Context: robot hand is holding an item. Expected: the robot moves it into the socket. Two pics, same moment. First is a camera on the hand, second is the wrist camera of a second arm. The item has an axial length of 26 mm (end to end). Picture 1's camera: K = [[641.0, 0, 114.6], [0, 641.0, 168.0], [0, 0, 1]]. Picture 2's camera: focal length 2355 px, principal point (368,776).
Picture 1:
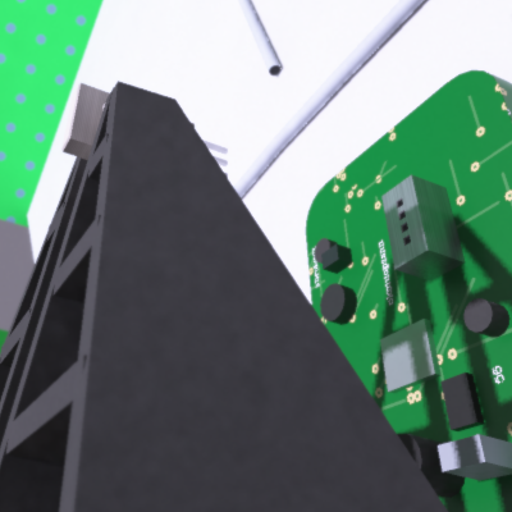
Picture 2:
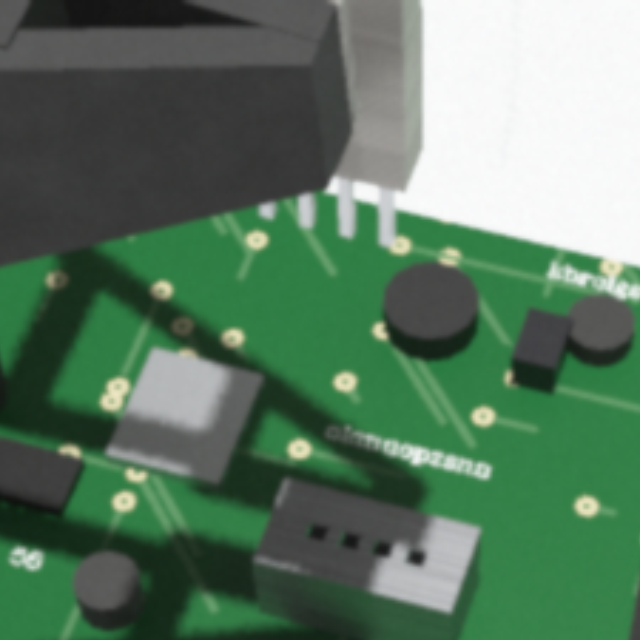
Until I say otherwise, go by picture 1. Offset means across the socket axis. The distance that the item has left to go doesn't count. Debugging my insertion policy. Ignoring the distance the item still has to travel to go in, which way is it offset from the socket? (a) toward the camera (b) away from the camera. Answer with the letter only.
a
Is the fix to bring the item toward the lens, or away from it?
Away from the lens, 1 mm.
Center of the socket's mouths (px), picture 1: (403,221)
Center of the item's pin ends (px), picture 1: (226,170)
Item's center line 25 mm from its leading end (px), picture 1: (79,119)
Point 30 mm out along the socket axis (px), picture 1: (251,168)
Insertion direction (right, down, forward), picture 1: [0.92, 0.31, 0.24]
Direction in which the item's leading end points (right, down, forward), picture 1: [0.92, 0.31, 0.24]
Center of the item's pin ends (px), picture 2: (328,226)
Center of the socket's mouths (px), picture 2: (366,544)
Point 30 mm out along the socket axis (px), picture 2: (353,284)
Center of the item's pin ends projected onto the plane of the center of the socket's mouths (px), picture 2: (347,532)
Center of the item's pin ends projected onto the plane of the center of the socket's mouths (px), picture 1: (402,231)
